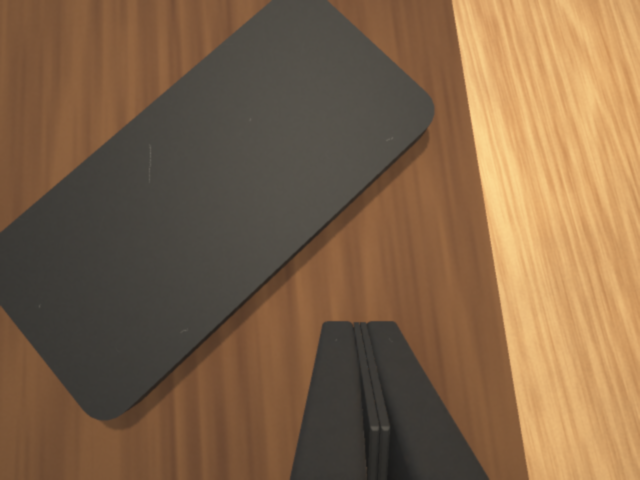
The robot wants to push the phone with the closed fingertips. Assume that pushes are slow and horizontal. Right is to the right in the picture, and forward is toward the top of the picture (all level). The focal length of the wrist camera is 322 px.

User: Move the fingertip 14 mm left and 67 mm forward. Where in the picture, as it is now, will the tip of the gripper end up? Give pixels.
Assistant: [313, 148]

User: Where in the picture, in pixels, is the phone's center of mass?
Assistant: [214, 188]

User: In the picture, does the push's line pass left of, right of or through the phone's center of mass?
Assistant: Right of it

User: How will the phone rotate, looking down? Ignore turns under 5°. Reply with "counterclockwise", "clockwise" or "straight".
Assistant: counterclockwise
